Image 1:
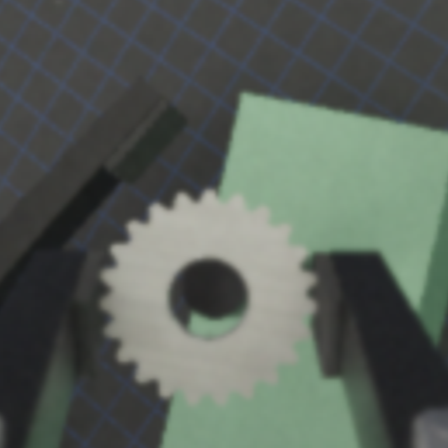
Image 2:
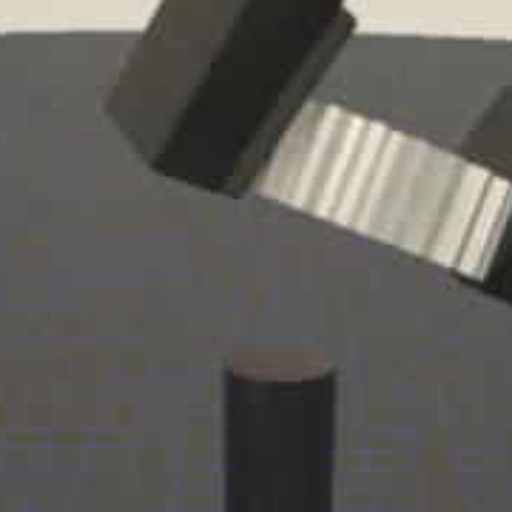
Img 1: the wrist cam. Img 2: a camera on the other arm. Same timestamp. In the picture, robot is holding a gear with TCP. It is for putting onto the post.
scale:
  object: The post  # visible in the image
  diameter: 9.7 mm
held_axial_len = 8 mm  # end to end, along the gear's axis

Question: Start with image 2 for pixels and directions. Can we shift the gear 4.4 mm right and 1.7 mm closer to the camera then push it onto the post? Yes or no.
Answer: No. That move goes the wrong way. Tilt the gear's tail end 20° left and 15° closer to the camera, pivoting on its leading end. Shift the gear 4.4 mm left and 1.7 mm closer to the camera. Then push it straight on.
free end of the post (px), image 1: (213, 285)
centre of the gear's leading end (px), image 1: (208, 296)
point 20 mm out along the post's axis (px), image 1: (146, 286)
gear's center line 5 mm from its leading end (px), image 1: (208, 297)
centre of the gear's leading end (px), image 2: (336, 223)
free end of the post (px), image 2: (280, 360)
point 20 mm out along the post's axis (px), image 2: (285, 126)
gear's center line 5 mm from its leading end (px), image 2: (358, 167)
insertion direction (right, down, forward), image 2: [-0.04, 0.89, 0.46]
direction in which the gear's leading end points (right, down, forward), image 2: [-0.36, 0.91, 0.19]
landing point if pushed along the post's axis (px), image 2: (332, 354)
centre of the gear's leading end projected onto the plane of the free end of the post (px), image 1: (243, 295)
